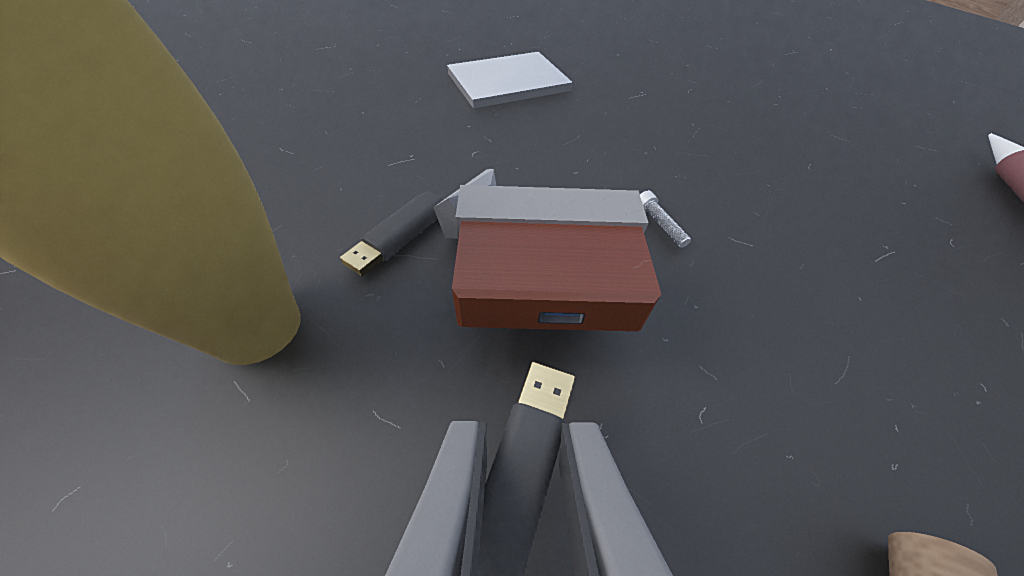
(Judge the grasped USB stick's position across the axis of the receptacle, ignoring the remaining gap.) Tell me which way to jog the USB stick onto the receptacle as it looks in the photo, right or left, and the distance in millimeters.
Right, 3.3 millimeters
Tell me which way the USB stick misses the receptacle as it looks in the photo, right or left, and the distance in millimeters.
Left, 3.3 millimeters
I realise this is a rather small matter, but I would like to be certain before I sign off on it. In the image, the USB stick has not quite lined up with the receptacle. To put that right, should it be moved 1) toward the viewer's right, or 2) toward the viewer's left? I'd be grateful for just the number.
1
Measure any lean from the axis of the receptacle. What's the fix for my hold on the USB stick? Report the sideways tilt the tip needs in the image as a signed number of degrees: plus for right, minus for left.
-20°
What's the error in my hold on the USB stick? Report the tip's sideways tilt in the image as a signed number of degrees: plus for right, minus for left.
20°
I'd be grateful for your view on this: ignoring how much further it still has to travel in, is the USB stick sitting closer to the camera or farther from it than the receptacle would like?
farther
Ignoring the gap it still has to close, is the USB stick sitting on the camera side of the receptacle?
No
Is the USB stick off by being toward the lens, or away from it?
Away from the lens, 3.2 mm.
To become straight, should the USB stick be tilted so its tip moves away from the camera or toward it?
It should be tilted so its tip moves away from the camera.
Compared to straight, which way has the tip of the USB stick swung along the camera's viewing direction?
Toward the camera
